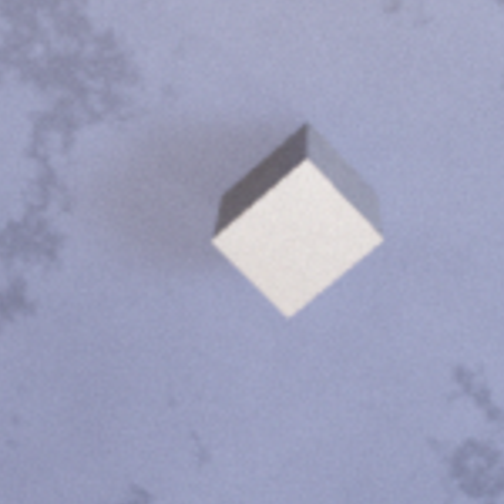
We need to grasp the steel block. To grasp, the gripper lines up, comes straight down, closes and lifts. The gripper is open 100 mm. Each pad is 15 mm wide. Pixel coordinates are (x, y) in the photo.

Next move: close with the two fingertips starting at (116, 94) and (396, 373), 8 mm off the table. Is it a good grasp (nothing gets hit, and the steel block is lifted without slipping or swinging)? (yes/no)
yes
